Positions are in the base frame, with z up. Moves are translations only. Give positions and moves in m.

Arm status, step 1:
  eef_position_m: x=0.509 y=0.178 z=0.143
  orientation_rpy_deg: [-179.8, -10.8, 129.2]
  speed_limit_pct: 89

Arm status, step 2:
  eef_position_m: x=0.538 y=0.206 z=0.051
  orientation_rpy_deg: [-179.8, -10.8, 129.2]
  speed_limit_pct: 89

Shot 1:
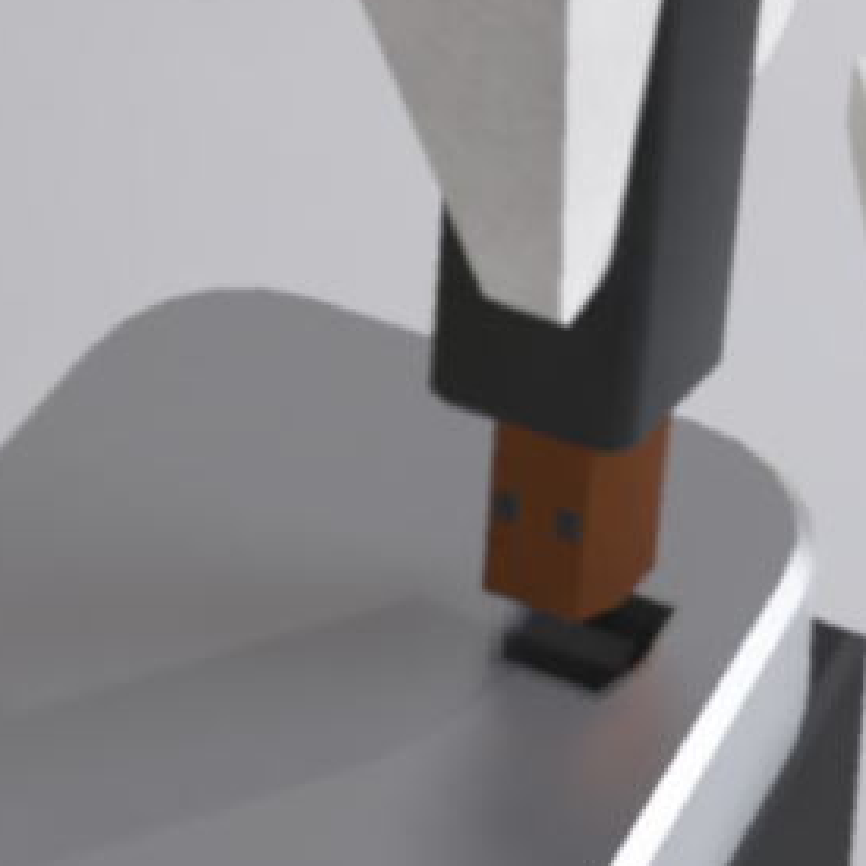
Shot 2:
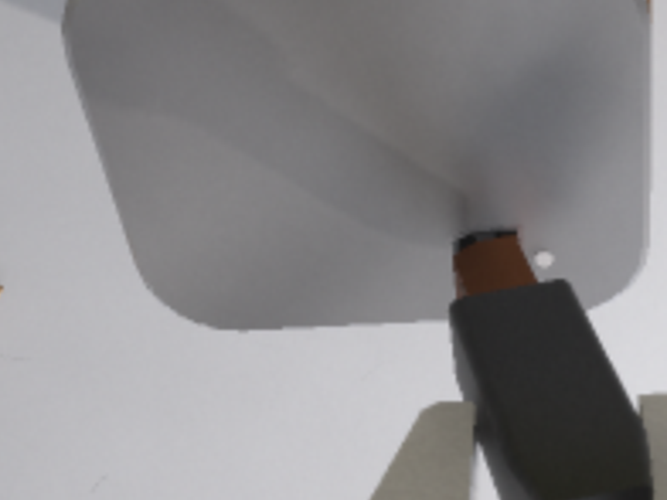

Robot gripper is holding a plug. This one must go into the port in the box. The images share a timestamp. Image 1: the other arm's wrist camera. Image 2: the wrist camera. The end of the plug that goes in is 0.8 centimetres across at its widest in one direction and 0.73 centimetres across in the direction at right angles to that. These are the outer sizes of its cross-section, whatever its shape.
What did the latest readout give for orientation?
[-179.8, -10.8, 129.2]
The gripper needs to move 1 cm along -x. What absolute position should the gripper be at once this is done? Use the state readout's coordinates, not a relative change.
x=0.528 y=0.206 z=0.051
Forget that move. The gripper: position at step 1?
x=0.509 y=0.178 z=0.143
